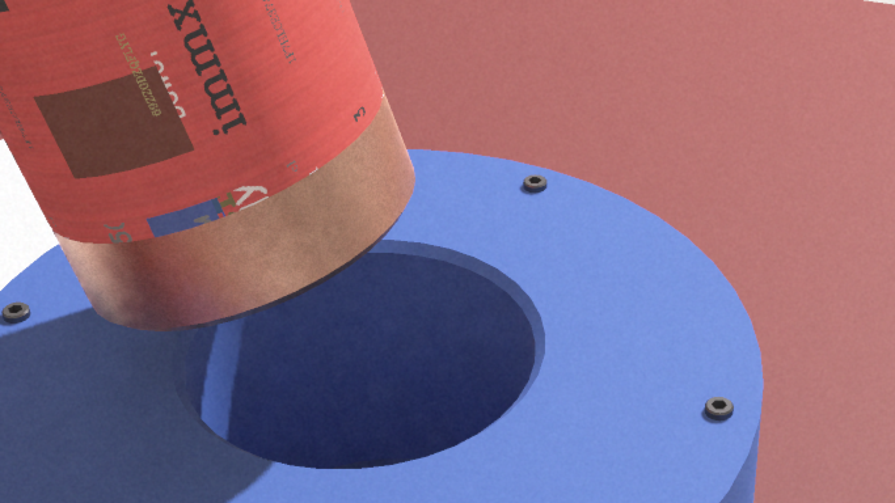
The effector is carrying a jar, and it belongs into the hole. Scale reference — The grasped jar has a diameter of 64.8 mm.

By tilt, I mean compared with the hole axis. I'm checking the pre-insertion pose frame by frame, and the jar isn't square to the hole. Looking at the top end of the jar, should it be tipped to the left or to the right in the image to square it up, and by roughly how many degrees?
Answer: To the right, about 15°
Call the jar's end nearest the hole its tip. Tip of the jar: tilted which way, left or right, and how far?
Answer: 15° to the right
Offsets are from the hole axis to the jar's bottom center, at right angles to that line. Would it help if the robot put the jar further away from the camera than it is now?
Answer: No
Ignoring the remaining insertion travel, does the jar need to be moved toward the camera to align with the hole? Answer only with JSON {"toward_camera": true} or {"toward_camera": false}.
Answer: {"toward_camera": true}
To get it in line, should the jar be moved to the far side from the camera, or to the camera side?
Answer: To the camera side, 6 mm.
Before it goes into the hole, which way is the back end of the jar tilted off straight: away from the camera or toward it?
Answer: The back end is tilted 9° away from the camera.
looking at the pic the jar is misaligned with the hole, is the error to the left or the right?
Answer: to the left
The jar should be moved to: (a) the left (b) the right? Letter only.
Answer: b
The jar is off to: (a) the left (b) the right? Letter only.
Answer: a
